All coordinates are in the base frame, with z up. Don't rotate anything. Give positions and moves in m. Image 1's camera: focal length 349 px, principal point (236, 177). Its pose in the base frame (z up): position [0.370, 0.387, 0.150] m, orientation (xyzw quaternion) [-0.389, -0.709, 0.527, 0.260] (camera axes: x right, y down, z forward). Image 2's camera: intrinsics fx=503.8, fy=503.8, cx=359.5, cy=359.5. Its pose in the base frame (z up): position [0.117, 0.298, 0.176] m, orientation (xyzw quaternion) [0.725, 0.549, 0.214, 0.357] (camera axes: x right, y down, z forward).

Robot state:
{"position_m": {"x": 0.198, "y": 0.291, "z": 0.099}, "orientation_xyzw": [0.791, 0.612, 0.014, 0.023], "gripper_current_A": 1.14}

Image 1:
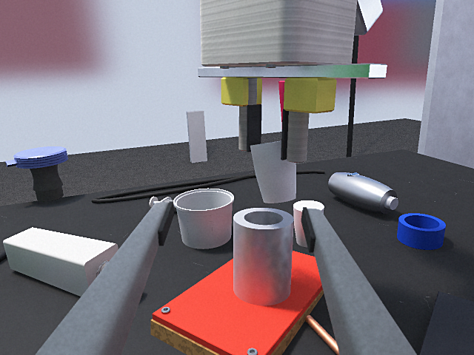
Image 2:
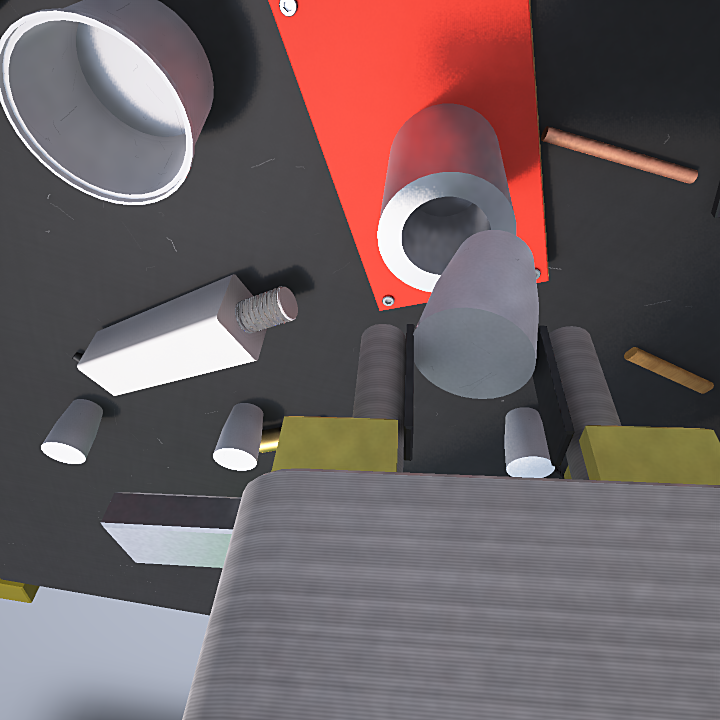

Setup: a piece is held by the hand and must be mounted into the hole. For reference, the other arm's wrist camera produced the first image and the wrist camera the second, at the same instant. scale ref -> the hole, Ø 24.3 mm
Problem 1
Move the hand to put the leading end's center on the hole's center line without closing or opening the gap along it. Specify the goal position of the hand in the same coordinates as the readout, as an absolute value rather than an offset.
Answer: {"x": 0.196, "y": 0.279, "z": 0.099}
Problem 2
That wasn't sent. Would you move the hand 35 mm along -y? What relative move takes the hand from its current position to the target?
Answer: {"x": 0.000, "y": -0.035, "z": 0.000}
